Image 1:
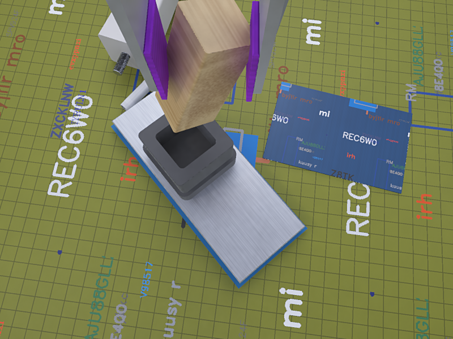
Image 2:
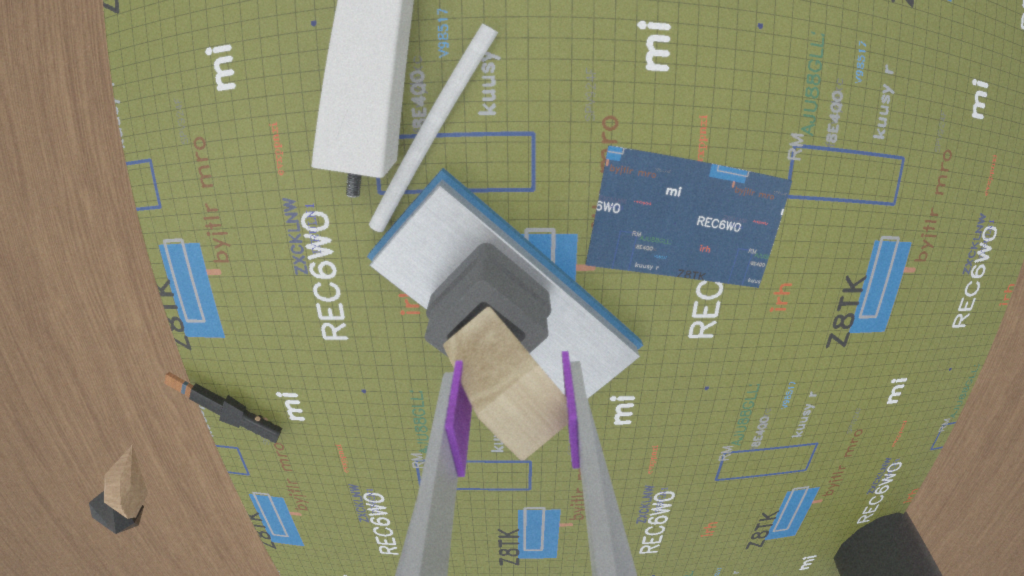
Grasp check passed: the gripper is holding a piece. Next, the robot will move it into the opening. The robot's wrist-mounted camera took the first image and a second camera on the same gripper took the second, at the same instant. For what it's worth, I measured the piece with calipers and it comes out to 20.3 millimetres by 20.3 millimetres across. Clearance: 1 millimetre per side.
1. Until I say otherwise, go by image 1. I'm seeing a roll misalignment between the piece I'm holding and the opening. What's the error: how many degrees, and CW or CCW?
11.8° CW
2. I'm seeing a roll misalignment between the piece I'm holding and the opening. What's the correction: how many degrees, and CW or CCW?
11.8° CCW
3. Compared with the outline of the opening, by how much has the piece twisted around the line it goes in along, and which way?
Clockwise, 11.8°.
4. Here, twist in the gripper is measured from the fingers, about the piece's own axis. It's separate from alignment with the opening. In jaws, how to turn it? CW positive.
+30.4°
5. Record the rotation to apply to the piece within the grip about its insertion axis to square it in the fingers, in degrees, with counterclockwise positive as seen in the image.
-30.4°
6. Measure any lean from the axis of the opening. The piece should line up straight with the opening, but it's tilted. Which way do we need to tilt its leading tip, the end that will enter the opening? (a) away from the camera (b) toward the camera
a
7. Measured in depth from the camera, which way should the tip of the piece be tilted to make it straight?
Away from the camera
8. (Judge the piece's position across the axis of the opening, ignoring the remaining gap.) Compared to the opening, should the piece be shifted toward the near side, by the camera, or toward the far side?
Toward the near side, 7.3 mm.
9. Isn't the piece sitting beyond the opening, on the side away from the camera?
Yes
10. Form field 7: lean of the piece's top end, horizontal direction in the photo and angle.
Right, 20.2°
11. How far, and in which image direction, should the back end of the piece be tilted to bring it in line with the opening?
20.2° to the left
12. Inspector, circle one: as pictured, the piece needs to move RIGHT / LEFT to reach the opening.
Left
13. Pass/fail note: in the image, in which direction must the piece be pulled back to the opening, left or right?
Left
